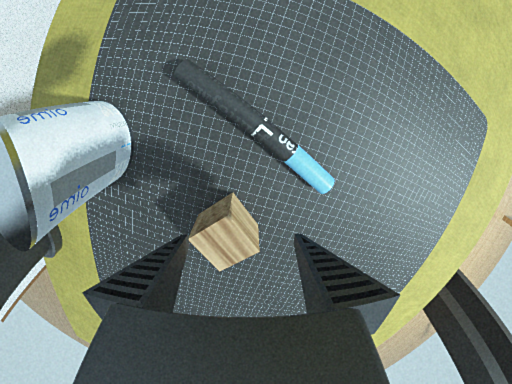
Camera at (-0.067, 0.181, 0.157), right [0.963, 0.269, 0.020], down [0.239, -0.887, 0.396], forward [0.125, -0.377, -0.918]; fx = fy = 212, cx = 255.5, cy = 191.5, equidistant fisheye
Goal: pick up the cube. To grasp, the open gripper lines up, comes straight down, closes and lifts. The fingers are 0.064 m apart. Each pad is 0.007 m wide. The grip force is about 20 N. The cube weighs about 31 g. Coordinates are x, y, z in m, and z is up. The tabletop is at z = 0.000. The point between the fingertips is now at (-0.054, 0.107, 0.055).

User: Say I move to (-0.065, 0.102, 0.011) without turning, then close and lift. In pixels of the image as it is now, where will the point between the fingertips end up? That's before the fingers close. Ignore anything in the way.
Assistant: (227, 207)

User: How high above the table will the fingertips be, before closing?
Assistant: 0.011 m

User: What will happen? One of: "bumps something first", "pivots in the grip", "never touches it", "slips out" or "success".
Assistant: slips out

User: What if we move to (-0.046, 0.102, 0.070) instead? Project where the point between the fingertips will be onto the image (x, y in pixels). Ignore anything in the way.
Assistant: (250, 265)

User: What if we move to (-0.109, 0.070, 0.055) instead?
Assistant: (152, 261)
